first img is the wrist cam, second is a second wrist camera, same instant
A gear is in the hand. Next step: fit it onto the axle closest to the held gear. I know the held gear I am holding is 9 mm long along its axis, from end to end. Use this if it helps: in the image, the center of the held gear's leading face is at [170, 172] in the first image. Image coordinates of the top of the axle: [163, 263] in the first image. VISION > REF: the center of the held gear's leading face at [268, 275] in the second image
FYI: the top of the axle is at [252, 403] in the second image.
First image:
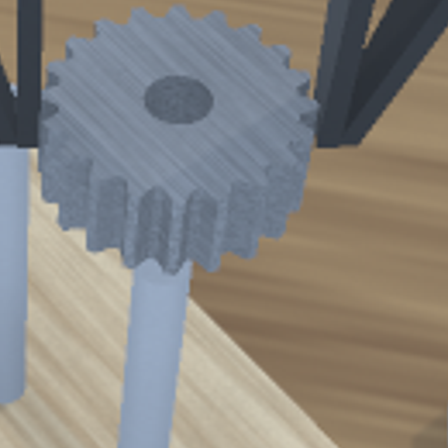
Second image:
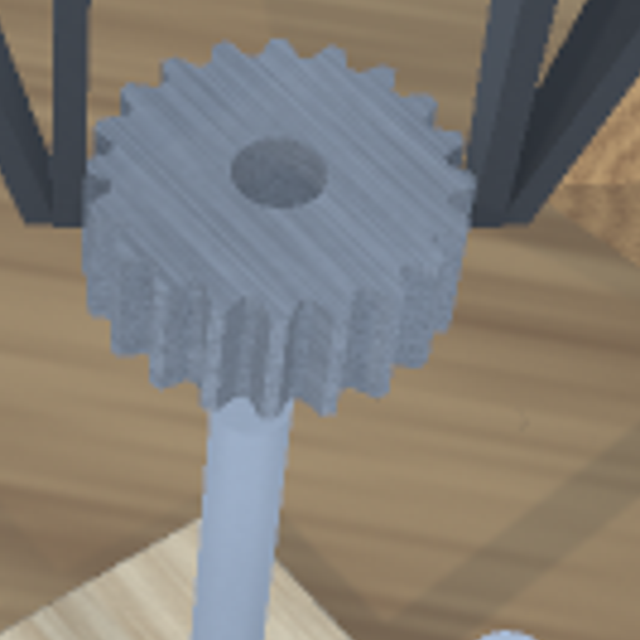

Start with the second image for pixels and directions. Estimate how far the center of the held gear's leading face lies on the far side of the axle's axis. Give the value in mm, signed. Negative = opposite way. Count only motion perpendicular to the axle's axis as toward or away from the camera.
0.1
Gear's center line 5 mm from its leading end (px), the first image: [174, 133]
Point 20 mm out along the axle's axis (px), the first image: [179, 110]
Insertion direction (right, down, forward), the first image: [0.00, 0.60, 0.80]
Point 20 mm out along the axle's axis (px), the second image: [274, 189]
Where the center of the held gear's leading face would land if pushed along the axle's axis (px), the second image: [254, 402]
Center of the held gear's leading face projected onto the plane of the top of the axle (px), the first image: [161, 263]

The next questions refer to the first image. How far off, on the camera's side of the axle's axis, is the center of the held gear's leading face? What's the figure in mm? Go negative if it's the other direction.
0.1
